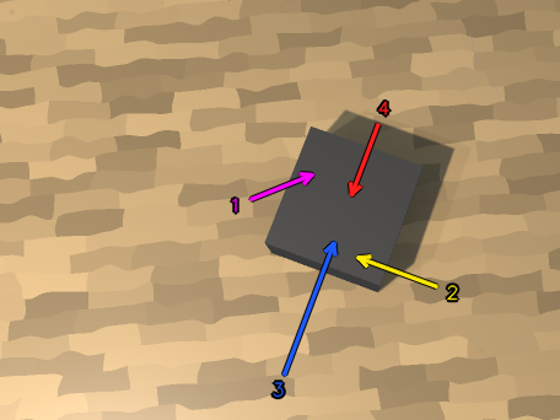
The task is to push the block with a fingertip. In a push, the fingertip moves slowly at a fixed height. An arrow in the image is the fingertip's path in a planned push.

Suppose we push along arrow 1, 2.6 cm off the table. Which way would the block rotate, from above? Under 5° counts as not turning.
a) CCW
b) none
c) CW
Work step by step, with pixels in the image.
The push goes from [251, 199] to [312, 174].
In the image, it goes mostly right.
The center of mass is at [345, 210].
The push's line passes above the center of mass.
Pushing right, above the center of mass, turns it clockwise.
Answer: c
